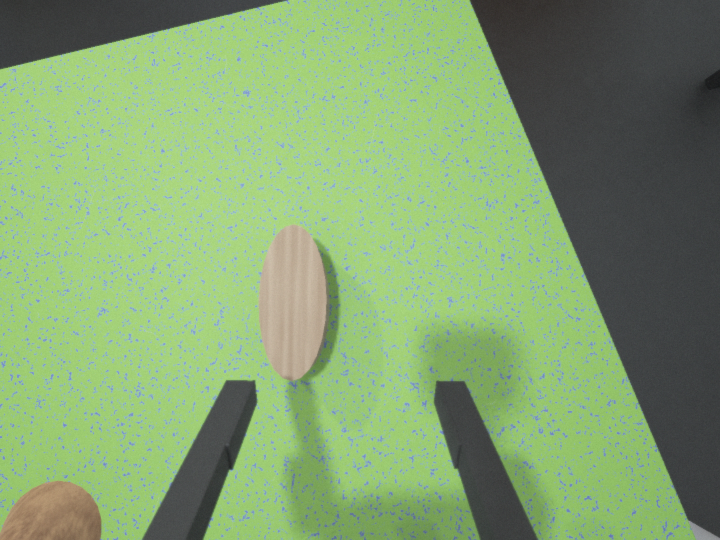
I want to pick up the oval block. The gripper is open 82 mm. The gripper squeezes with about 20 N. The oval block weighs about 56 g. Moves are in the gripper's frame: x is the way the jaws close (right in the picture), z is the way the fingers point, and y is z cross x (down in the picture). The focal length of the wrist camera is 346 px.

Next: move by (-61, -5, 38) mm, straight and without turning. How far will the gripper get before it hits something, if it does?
All the way

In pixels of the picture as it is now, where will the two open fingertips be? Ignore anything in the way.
(161, 336) and (311, 337)

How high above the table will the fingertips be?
43 mm
